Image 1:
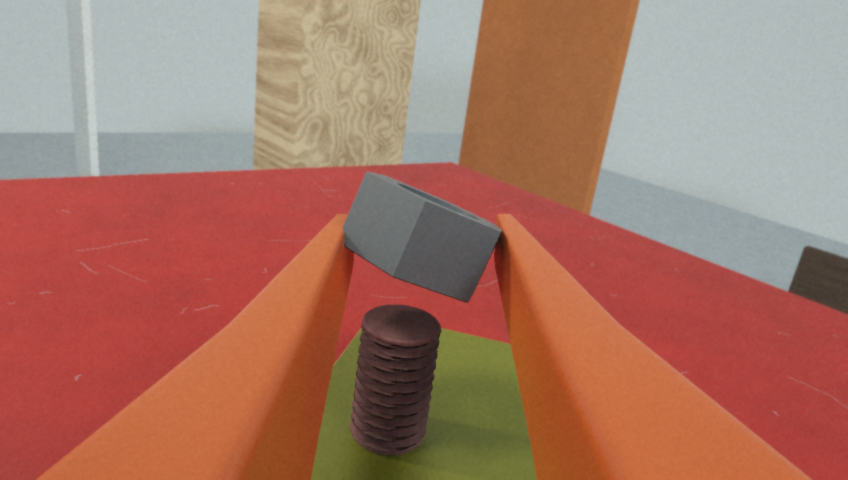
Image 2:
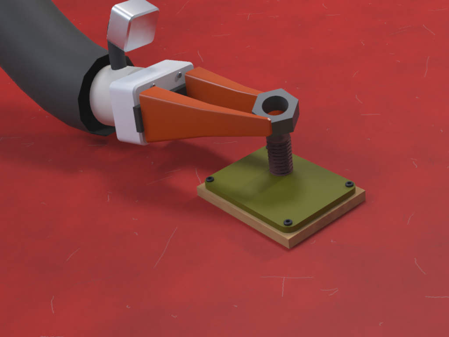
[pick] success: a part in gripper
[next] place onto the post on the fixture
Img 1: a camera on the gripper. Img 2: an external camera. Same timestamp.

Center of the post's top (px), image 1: (402, 321)
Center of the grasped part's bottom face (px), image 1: (409, 268)
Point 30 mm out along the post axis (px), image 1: (417, 202)
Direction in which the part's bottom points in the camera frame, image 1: [-0.40, 0.91, 0.12]
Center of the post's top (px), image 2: (278, 135)
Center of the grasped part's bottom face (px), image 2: (276, 120)
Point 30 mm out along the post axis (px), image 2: (275, 102)
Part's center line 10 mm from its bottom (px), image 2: (275, 111)
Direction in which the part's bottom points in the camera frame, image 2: [0.12, 0.62, 0.78]
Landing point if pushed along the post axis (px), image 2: (278, 135)
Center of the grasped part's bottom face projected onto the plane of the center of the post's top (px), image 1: (402, 321)
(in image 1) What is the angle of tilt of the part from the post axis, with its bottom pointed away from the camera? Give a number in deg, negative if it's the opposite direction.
-12.0
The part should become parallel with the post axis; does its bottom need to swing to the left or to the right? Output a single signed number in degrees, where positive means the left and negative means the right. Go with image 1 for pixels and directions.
-16.1
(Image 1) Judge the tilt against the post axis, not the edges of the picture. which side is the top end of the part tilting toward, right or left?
right
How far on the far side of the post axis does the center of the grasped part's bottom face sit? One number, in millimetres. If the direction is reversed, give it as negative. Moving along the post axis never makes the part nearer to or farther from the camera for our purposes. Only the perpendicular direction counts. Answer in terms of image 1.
-0.1
